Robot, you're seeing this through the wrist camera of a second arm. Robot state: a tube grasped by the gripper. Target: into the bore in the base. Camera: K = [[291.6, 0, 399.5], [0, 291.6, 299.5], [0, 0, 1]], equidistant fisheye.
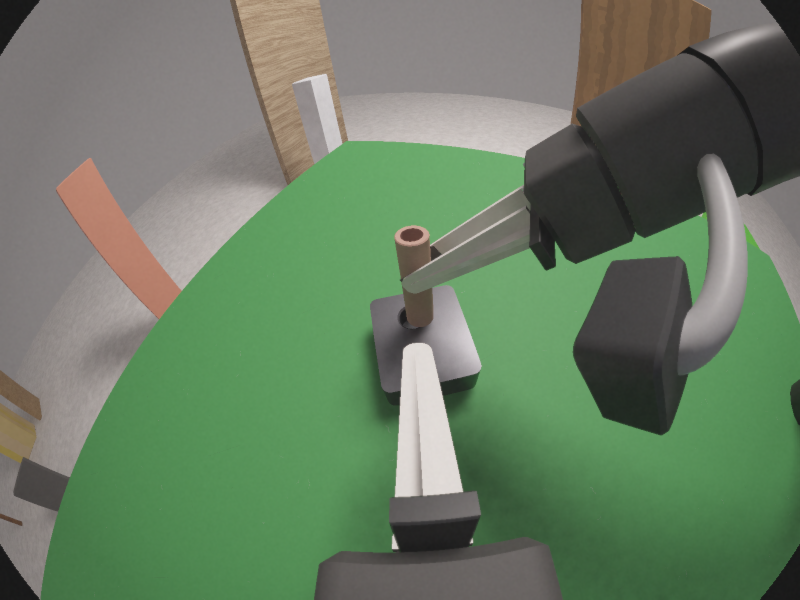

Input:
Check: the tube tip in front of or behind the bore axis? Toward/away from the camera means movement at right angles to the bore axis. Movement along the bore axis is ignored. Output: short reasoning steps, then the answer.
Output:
Leading end at x=420, y=316, bore at x=412, y=316
Gap along the axis ≈ 3.2 mm
Pushed straight in, it lands at x=420, y=318
Its miss has a component of 2.8 px toward the viewer
Scale that way ≈ 0.91 px/mm
Offset = 2.8 / 0.91 = 3.1 mm
=> In front

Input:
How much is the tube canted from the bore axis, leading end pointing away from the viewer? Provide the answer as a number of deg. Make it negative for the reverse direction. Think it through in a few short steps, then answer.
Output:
If it were straight, the tube would be seen about 35° from end-on
It's seen about 39° from end-on
Its tail end leans 39 - 35 = 4° away from the viewer, so its leading end points toward the viewer
=> -4
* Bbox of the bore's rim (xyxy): [399, 305, 425, 327]
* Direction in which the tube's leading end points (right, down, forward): [0.12, 0.67, 0.74]
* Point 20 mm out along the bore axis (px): x=410, y=302
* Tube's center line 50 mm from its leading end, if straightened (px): x=416, y=278
